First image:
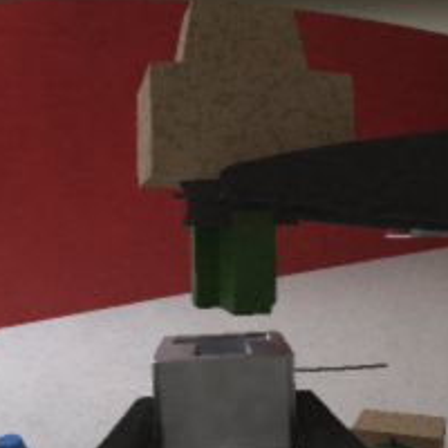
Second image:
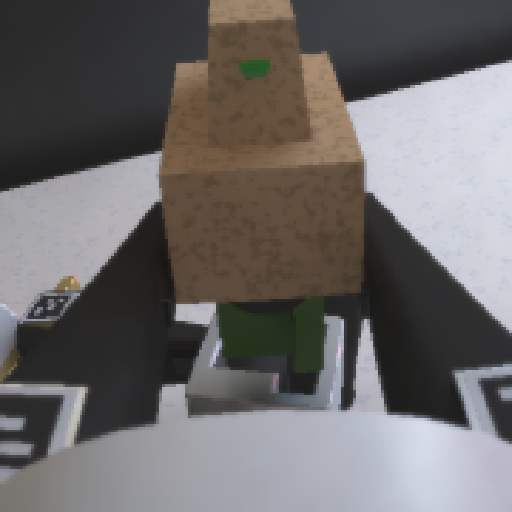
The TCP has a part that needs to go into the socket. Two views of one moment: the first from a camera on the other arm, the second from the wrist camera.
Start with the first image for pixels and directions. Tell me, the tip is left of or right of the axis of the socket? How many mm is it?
Right, 5 mm
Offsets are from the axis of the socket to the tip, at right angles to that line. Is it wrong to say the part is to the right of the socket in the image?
No
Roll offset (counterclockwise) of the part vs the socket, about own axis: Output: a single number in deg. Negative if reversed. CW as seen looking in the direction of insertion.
13
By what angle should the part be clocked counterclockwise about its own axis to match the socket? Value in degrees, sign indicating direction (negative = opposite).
-13
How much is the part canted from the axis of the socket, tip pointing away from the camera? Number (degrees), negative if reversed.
0
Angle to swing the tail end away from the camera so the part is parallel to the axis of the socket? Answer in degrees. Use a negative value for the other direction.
0
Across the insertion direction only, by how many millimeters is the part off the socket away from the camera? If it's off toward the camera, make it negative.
+2 mm
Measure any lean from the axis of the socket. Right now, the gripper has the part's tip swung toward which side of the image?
Left
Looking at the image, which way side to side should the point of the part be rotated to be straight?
Right
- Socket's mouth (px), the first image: (221, 344)
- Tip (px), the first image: (241, 309)
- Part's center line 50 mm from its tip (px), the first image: (239, 112)
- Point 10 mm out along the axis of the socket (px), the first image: (220, 304)
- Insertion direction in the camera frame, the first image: [0.05, 0.99, 0.14]
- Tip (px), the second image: (270, 342)
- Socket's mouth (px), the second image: (268, 353)
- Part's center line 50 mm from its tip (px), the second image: (258, 142)
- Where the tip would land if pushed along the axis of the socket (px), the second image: (271, 369)
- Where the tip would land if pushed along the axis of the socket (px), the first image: (242, 341)
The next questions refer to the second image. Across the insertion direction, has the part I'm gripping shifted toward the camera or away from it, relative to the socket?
It has shifted toward the camera.
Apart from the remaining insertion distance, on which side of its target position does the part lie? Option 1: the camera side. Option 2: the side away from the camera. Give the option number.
1
